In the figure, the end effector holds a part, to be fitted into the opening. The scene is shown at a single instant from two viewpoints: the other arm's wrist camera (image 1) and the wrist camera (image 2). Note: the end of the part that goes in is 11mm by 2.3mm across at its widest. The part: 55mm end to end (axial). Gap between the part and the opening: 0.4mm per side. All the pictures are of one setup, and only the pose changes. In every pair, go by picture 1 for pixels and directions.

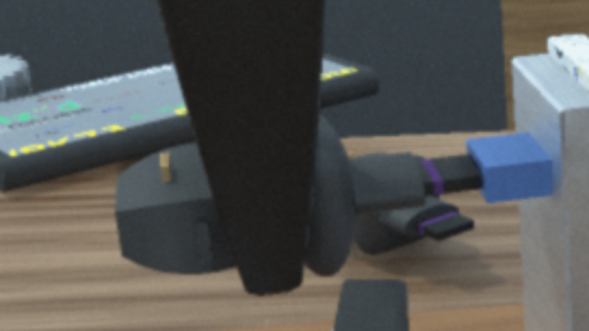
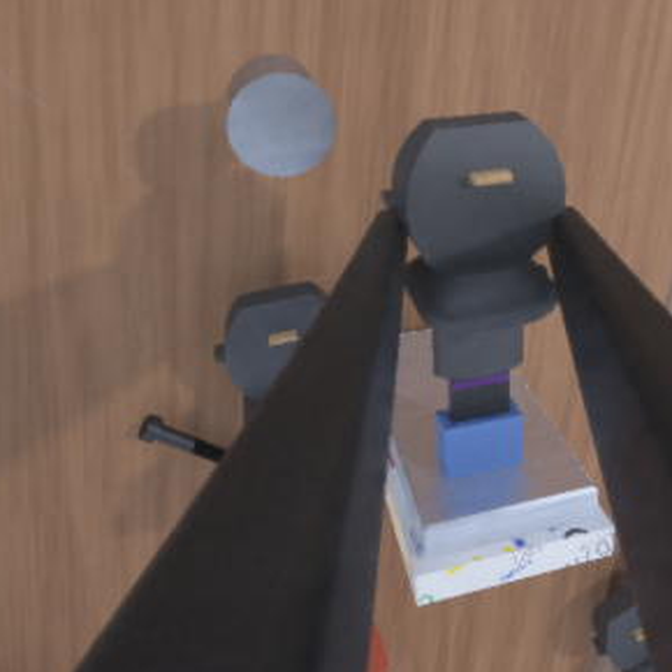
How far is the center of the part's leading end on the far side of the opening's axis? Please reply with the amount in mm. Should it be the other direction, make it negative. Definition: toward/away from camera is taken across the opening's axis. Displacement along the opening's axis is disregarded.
0.2
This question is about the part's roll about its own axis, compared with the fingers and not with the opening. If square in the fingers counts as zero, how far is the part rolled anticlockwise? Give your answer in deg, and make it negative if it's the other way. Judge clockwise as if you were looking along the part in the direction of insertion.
16
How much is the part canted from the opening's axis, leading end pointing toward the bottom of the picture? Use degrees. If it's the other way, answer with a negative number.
0
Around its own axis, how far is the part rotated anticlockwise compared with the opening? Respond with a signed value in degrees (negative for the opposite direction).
0
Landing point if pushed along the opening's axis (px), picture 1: (476, 171)

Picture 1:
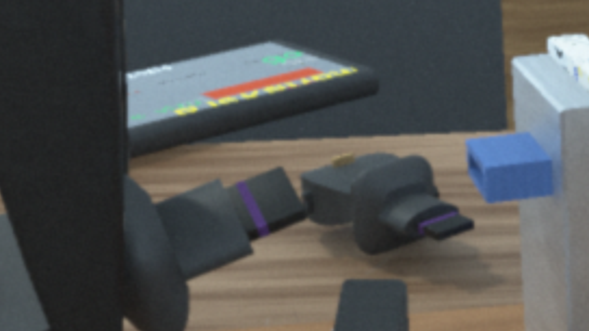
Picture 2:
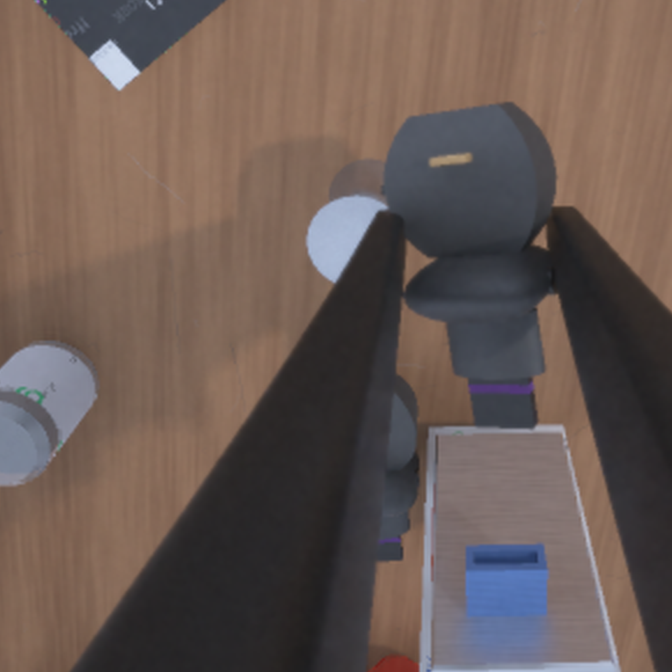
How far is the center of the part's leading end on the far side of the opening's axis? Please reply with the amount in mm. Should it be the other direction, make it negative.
-0.1
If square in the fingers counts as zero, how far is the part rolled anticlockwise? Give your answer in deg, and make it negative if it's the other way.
-24
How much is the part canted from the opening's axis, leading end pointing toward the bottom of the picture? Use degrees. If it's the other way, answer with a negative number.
-15
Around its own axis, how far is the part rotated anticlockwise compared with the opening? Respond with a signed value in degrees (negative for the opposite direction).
-23
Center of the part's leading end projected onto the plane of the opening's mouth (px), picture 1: (476, 169)

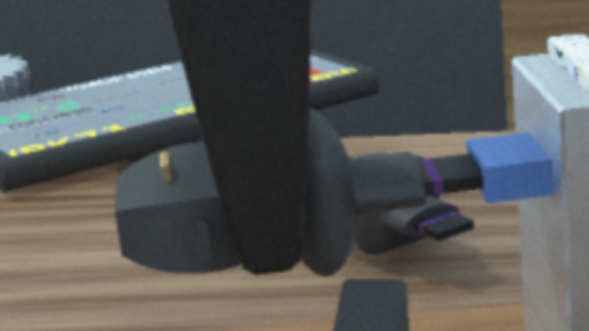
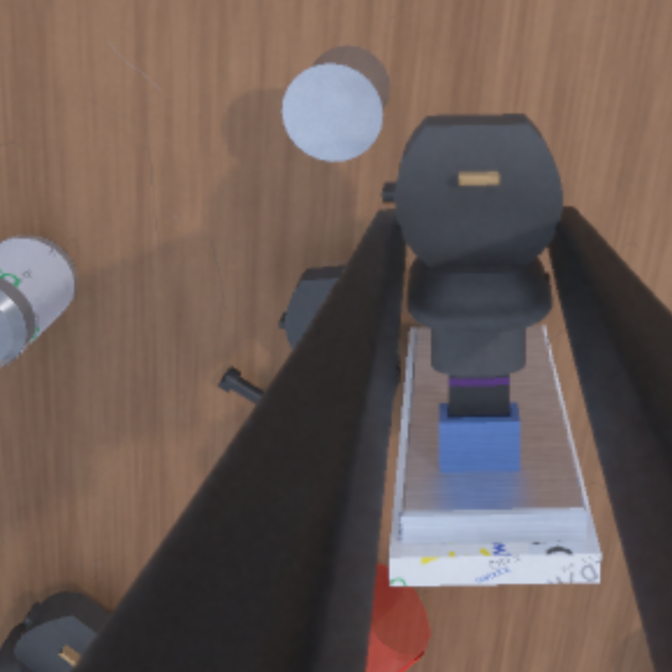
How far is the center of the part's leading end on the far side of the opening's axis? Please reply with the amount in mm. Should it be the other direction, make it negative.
0.0
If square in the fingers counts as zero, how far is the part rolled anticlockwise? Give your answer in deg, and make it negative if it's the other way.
0
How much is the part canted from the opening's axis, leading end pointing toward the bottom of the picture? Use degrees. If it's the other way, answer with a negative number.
0
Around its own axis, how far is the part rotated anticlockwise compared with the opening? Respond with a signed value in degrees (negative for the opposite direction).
0
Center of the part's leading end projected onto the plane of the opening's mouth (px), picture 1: (476, 170)
